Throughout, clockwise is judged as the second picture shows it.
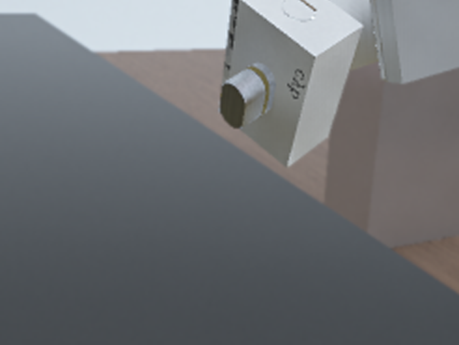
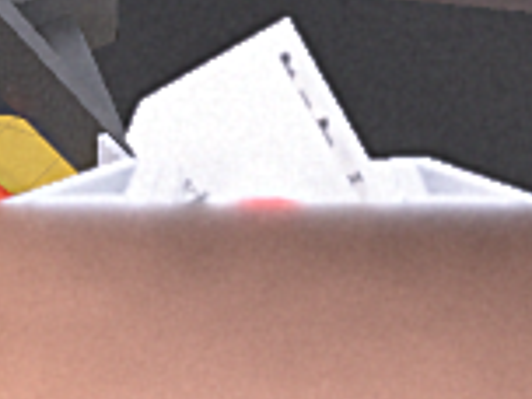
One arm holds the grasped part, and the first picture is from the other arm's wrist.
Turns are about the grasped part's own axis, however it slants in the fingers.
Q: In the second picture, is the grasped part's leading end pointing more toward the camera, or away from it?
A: Away
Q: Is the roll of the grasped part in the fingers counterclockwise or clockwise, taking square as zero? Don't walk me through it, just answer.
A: Counterclockwise
